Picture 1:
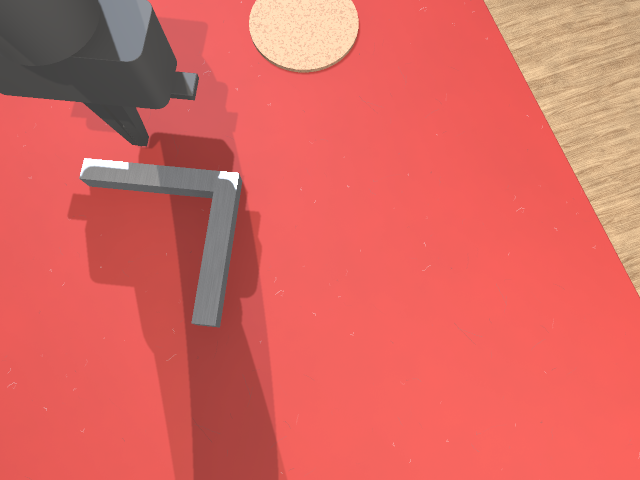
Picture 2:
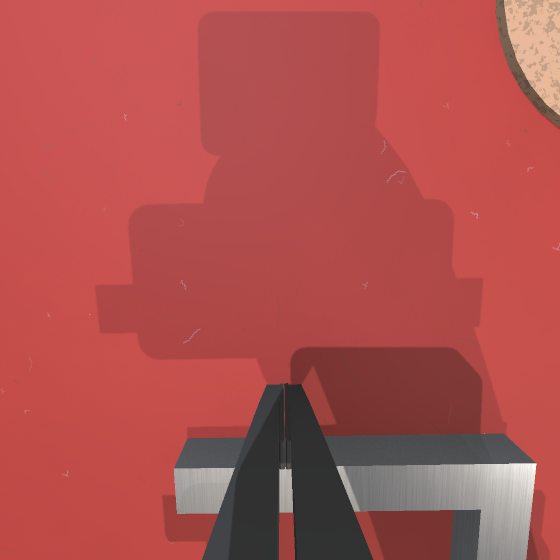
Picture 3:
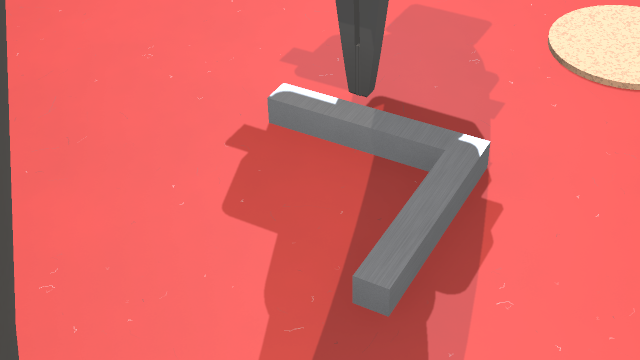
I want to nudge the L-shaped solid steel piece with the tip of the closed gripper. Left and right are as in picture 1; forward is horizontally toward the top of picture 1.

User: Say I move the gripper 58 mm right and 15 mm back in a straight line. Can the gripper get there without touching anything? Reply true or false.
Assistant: true
